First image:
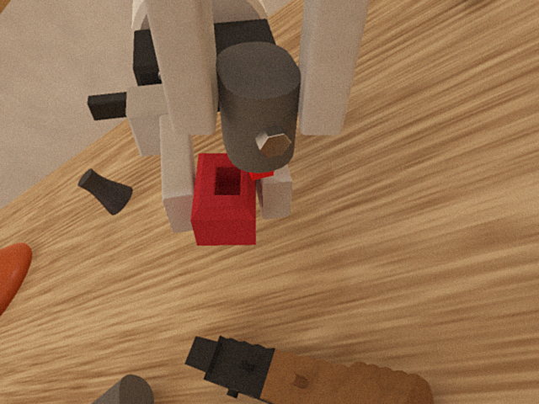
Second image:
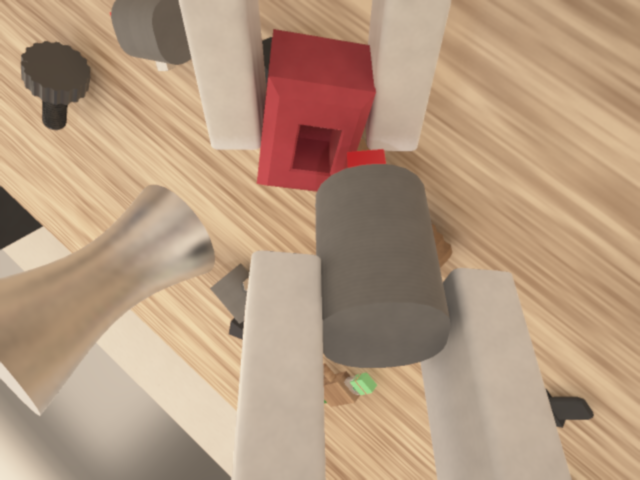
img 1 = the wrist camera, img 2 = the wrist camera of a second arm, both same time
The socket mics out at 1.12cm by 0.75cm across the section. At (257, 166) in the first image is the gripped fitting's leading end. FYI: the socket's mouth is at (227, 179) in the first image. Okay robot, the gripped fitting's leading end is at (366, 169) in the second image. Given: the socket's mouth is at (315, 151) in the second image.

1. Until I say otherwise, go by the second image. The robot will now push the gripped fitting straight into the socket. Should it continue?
Not yet. Turn the gripped fitting 17° clockwise, as seen from its rear end. Shift the gripped fitting 9.1 mm left and 0.8 mm closer to the camera. Then push it straight in.
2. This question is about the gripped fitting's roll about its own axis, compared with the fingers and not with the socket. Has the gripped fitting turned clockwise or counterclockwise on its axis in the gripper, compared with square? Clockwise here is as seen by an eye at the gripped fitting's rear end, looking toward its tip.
Counterclockwise
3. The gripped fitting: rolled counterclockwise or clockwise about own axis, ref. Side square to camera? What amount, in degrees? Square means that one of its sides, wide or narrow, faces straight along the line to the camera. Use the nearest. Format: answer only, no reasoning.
Clockwise, 2°
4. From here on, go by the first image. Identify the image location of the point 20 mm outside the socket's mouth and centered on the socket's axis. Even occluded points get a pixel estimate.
(222, 129)
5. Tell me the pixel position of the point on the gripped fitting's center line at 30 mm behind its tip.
(257, 79)
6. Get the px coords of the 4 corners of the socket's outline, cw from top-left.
(216, 166), (241, 165), (240, 194), (214, 194)
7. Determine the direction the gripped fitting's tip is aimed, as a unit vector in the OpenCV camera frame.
[-0.02, 0.61, 0.79]
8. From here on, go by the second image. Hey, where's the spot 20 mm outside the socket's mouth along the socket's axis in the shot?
(315, 239)
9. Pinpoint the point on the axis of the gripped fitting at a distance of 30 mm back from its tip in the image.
(381, 320)
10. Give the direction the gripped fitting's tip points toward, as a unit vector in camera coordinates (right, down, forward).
[-0.02, -0.81, 0.58]
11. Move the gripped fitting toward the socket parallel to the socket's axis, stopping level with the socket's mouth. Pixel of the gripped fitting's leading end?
(364, 152)
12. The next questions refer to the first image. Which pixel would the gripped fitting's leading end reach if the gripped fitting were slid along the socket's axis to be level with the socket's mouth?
(258, 176)
